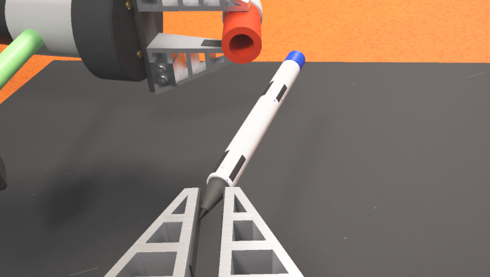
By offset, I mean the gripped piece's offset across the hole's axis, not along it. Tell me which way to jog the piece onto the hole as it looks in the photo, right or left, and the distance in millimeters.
Left, 31.0 millimeters
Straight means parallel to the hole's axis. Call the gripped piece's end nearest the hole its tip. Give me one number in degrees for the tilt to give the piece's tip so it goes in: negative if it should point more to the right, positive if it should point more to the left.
+21°
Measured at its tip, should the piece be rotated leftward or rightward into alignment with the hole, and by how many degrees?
Leftward, 21°
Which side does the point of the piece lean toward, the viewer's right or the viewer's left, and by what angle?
The viewer's right, 21°
